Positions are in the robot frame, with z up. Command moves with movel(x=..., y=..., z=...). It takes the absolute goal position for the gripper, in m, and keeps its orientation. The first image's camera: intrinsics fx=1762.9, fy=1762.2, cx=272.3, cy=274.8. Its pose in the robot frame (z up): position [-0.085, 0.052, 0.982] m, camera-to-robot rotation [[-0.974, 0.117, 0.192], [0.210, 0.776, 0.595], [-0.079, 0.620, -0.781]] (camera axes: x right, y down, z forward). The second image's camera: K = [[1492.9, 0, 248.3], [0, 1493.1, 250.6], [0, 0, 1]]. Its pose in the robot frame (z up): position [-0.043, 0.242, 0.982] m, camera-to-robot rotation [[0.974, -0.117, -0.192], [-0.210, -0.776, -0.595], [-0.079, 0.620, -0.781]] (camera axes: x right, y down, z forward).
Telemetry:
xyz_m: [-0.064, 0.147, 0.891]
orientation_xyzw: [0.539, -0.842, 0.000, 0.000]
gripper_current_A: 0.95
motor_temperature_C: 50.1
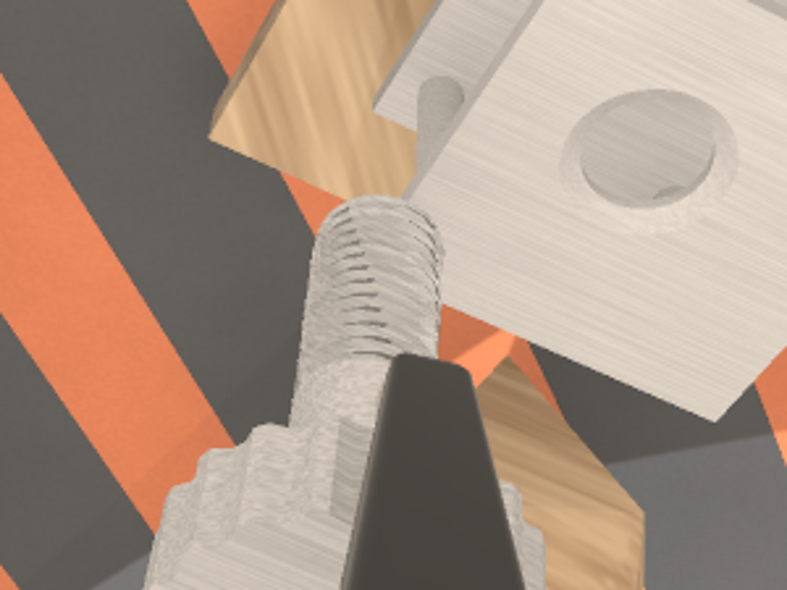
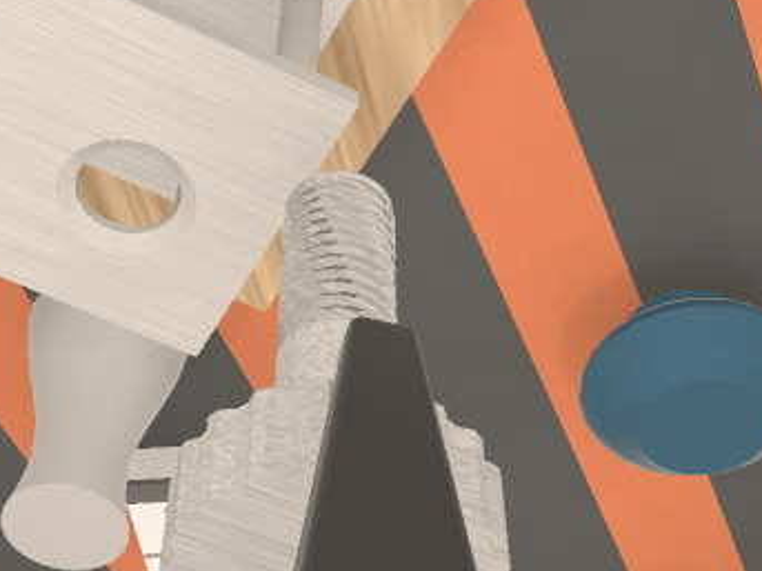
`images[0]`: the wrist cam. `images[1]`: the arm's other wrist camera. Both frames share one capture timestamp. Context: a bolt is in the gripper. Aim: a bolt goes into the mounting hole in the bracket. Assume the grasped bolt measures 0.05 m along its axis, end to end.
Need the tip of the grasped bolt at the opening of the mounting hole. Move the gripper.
movel(x=-0.089, y=0.147, z=0.884)

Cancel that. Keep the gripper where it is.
movel(x=-0.064, y=0.147, z=0.891)
